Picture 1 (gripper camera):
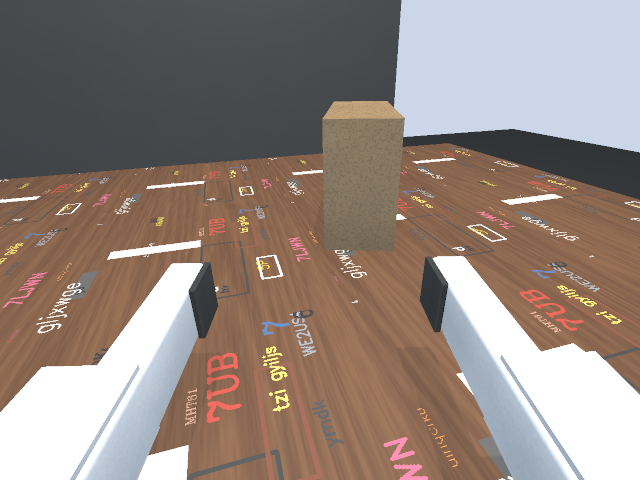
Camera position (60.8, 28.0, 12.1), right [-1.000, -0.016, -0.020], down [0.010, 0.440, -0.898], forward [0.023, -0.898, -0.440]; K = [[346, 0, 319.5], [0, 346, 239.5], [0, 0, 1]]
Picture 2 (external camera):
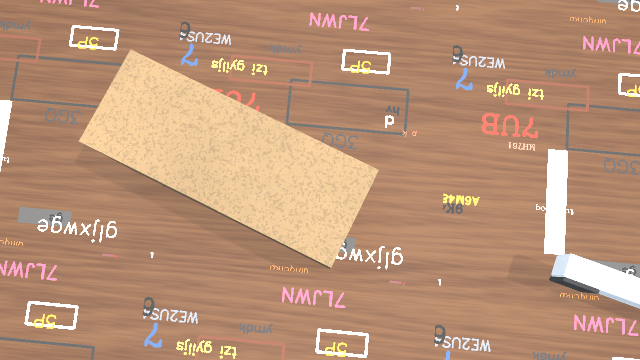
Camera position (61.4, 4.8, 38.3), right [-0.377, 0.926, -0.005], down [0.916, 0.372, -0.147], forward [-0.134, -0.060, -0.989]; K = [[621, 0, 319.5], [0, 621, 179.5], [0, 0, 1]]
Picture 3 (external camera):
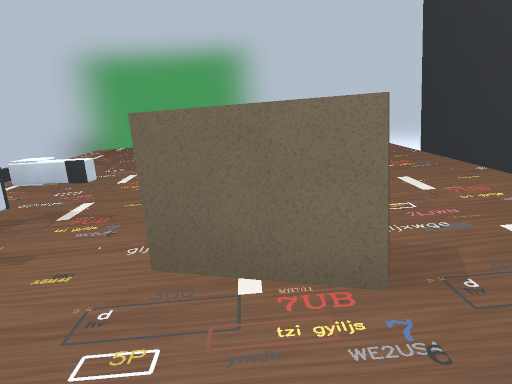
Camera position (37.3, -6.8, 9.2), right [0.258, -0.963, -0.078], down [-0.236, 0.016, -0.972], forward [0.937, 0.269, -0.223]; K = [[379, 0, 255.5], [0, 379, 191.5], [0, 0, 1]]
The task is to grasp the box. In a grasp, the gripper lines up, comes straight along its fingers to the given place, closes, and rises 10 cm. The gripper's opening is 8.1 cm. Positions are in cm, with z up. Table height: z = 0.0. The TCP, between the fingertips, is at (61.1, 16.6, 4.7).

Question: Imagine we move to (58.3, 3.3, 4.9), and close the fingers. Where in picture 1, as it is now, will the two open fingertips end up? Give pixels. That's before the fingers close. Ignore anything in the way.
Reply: (305, 180) and (415, 177)

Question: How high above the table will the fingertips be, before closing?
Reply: 4.9 cm

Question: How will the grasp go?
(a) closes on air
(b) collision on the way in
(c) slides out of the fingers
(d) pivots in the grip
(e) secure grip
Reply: e

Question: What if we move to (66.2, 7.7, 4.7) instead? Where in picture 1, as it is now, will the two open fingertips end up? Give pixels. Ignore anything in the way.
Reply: (175, 205) and (304, 202)

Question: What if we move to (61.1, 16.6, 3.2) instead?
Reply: (220, 314) and (418, 309)

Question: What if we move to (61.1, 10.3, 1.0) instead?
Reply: (254, 276) and (389, 273)

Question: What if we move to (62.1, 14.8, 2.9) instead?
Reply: (212, 294) and (387, 289)
